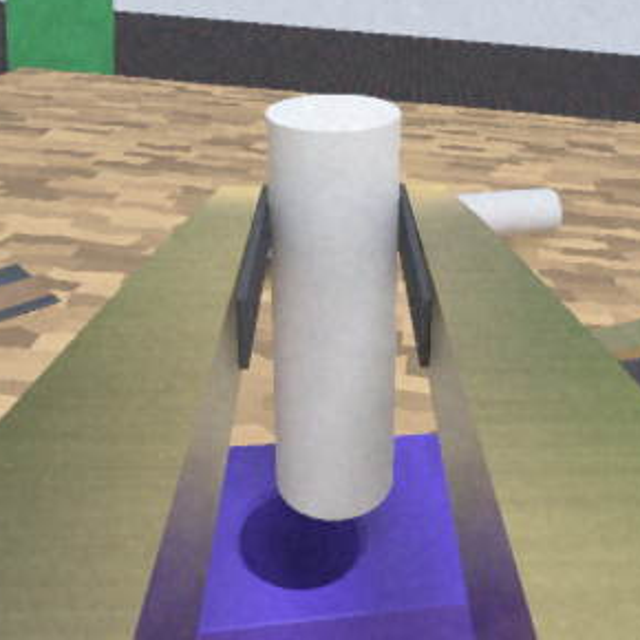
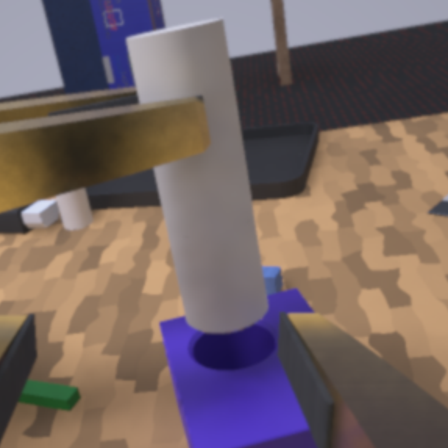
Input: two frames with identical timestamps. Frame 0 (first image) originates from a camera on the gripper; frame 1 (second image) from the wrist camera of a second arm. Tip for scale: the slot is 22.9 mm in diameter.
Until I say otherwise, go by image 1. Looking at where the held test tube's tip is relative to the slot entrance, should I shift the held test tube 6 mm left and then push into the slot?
Not yet. Tilt the held test tube's top 4° right, pivoting on its tip. Then make that move, and push it straight in.
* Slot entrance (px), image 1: (300, 532)
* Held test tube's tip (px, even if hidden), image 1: (334, 478)
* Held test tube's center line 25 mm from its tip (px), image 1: (334, 360)
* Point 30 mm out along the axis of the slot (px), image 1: (309, 395)
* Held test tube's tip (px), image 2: (227, 314)
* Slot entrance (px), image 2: (232, 342)
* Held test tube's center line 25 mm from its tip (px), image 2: (210, 223)
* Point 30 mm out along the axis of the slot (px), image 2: (216, 244)
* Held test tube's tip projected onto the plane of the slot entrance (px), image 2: (234, 354)
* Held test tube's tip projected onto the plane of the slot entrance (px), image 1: (330, 534)
